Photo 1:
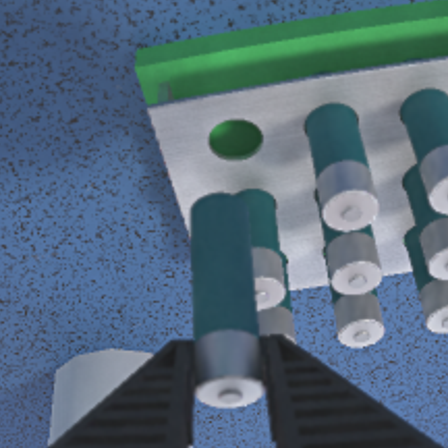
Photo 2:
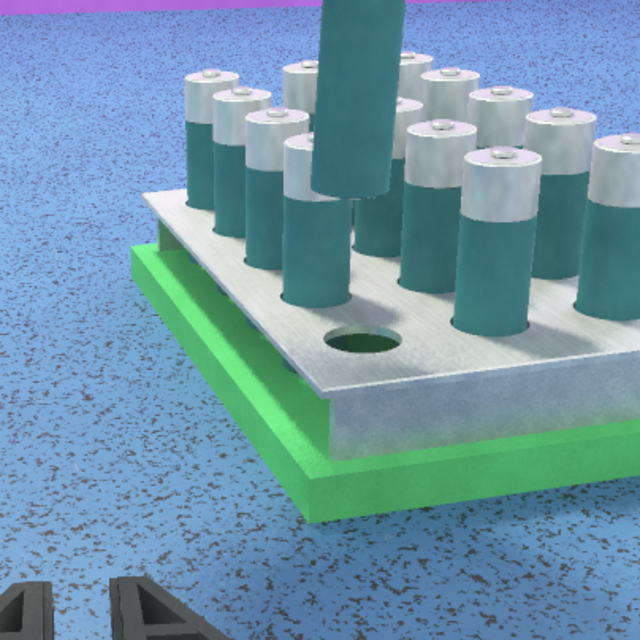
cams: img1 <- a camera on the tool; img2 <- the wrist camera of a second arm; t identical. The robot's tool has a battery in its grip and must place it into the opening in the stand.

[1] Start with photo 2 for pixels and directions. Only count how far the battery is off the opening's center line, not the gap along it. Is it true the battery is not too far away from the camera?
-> Yes

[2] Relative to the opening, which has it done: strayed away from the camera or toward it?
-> toward

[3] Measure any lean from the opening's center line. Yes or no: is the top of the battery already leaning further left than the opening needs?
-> no

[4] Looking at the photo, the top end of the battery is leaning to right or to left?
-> right

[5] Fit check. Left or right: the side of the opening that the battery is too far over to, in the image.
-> Left
